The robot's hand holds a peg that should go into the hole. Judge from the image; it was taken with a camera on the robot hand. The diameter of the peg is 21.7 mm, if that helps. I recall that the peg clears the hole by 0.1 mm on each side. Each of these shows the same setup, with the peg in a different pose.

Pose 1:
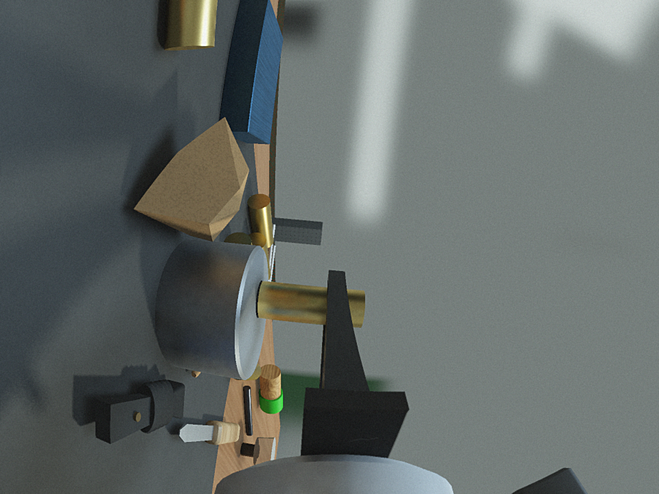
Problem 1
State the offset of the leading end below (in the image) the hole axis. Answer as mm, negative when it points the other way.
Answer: 0
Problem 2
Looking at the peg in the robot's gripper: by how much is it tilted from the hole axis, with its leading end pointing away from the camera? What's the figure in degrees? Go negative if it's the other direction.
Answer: 0
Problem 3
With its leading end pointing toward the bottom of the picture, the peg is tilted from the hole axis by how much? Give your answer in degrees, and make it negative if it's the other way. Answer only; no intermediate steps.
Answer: 0
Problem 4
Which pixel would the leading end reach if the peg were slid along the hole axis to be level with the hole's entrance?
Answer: [259, 299]

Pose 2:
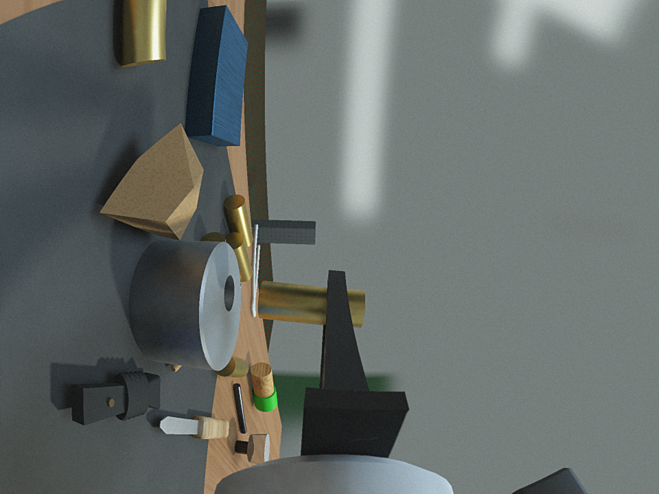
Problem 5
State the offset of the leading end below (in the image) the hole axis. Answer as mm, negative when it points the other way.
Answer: 2
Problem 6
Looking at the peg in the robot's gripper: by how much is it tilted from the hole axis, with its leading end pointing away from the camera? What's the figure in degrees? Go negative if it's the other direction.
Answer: 0
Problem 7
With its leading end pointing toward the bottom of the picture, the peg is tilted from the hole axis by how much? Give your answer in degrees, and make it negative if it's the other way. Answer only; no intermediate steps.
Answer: -4
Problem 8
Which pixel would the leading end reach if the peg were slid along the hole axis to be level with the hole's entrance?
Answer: [227, 297]

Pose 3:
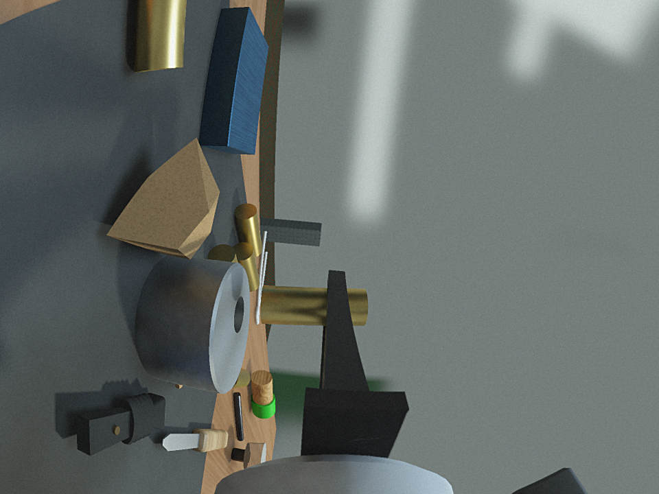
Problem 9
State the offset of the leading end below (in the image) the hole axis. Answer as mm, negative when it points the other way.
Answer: -7
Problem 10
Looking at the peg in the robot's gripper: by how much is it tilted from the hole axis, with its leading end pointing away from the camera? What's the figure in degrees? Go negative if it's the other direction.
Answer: -4
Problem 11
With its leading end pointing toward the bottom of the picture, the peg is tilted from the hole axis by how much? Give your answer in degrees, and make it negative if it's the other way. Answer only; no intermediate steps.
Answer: 4
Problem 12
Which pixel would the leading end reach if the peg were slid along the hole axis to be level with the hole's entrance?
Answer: [238, 301]

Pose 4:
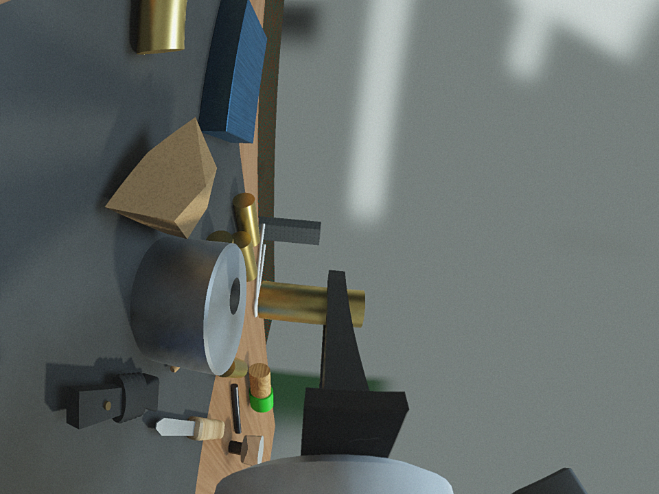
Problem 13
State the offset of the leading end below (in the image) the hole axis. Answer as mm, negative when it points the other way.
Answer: 0
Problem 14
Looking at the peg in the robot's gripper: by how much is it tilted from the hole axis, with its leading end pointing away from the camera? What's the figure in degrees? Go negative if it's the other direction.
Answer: 0
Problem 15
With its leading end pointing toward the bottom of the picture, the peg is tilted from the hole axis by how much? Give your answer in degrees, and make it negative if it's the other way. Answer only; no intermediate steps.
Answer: 0
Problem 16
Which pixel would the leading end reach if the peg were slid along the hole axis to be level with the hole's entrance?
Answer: [235, 296]

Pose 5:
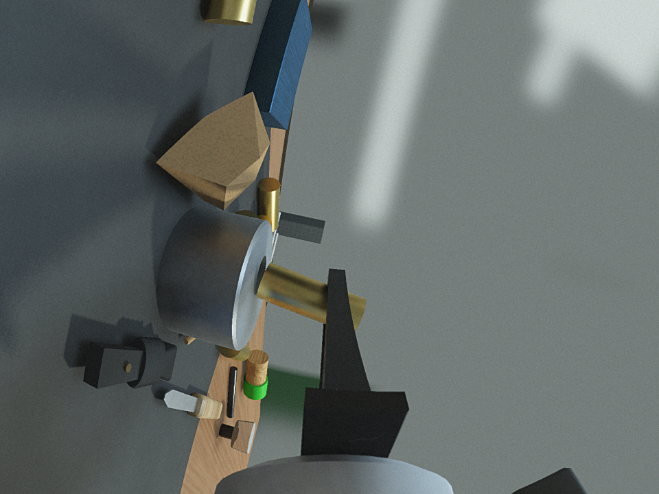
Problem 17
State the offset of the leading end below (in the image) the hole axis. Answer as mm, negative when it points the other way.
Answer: 3
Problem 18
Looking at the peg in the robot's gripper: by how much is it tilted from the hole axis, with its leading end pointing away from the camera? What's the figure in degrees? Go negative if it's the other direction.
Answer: -1
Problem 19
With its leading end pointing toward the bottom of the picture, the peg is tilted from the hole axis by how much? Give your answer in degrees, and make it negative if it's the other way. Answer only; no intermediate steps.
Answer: -9
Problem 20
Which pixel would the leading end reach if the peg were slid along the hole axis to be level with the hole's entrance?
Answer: [258, 278]

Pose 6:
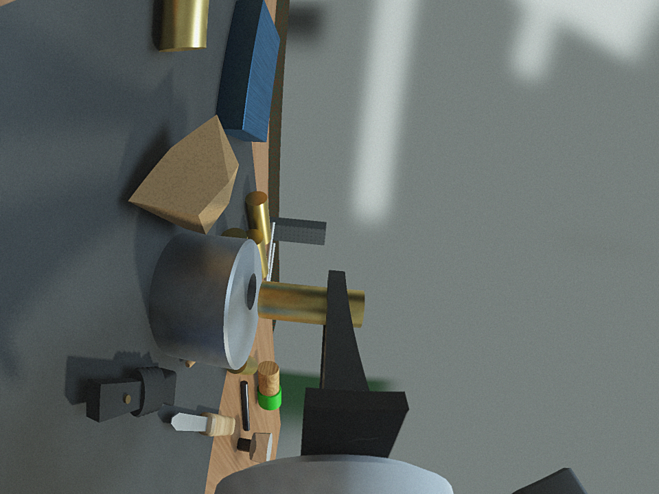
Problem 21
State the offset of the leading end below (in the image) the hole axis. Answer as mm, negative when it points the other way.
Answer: 4
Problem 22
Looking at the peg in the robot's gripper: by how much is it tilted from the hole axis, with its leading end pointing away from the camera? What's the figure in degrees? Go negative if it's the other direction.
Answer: 0
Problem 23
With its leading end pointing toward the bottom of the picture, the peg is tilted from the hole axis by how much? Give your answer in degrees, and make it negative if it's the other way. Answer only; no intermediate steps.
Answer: 0
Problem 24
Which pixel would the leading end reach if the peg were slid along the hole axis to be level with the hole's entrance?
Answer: [250, 297]

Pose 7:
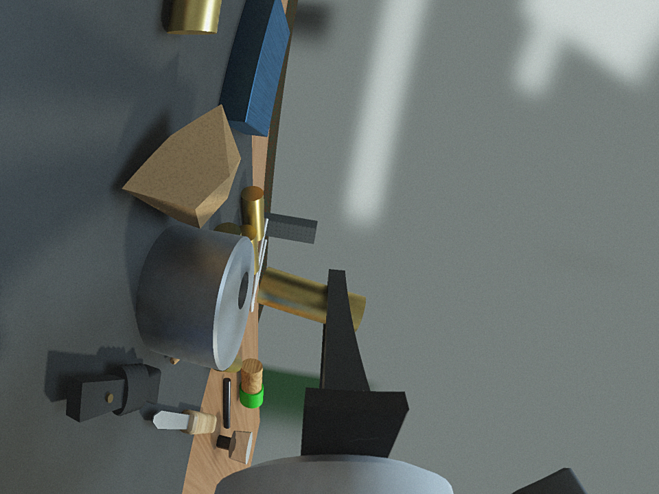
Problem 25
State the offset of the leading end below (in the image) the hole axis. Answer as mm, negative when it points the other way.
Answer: -5
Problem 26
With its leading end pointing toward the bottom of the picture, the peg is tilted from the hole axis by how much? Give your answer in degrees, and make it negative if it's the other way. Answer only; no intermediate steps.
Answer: -8
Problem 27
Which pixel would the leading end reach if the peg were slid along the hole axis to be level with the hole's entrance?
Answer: [245, 281]

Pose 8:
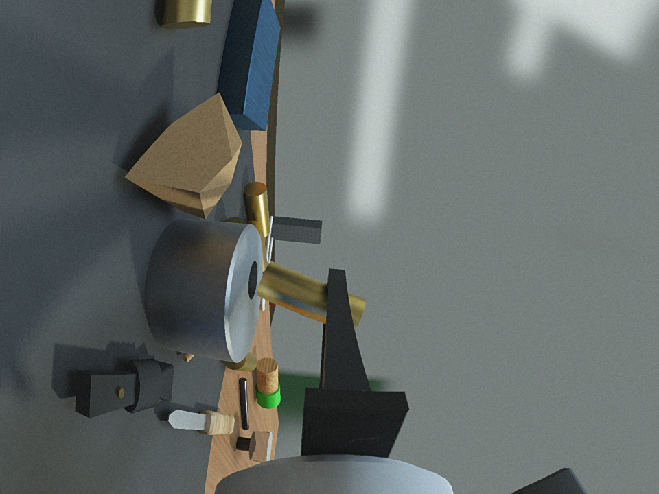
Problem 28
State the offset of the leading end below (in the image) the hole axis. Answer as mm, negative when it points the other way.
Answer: -2
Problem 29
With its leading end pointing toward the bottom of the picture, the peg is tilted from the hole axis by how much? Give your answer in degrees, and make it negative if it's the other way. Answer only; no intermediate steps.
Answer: -17
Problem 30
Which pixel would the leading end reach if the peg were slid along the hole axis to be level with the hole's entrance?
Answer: [254, 277]
